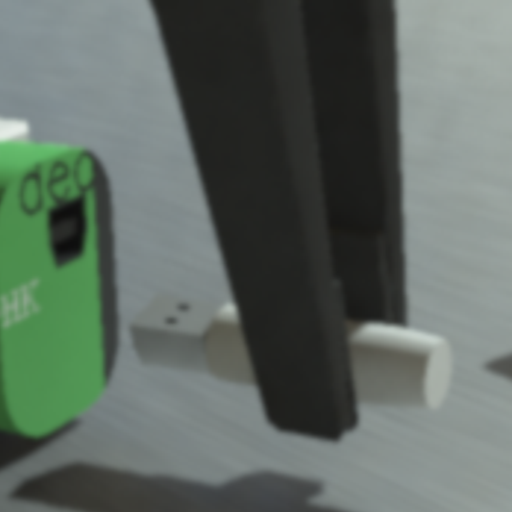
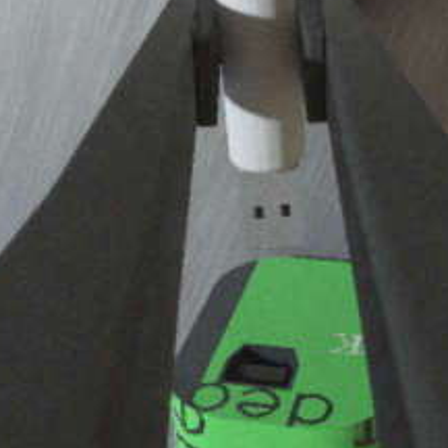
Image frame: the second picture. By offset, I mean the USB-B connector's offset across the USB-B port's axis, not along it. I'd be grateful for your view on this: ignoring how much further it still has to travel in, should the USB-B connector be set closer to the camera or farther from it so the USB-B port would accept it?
closer
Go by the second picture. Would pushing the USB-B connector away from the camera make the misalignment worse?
Yes
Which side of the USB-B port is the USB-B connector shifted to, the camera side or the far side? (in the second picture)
The far side, 13 mm.
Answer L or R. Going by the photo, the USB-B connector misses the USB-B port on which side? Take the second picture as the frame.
R
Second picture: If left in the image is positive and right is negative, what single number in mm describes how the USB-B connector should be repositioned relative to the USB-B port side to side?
+3 mm
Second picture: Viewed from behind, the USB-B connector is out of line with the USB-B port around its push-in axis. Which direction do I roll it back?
Clockwise
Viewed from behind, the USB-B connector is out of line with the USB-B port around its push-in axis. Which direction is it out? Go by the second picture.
Counterclockwise
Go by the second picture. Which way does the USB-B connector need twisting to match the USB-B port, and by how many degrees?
Clockwise, 14°
